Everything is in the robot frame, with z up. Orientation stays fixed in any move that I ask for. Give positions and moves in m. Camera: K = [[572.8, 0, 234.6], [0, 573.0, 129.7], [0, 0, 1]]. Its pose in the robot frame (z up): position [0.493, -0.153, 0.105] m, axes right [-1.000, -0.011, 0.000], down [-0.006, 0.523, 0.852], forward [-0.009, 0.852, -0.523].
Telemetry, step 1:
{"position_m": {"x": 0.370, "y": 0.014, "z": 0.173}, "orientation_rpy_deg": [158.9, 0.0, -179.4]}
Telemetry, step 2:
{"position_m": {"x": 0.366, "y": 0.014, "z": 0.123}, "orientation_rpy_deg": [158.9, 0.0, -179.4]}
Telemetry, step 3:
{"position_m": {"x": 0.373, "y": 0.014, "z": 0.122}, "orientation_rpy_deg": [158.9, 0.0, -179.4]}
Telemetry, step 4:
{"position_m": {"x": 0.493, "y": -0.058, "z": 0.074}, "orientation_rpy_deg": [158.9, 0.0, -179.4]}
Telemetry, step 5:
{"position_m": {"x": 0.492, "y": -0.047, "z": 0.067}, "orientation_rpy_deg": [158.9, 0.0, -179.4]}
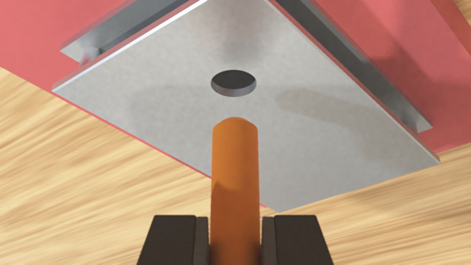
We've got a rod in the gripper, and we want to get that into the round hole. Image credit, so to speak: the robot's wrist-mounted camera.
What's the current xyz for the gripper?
{"x": 0.492, "y": -0.047, "z": 0.067}

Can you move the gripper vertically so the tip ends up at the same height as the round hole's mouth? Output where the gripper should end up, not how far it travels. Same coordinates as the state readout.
{"x": 0.492, "y": -0.047, "z": 0.056}
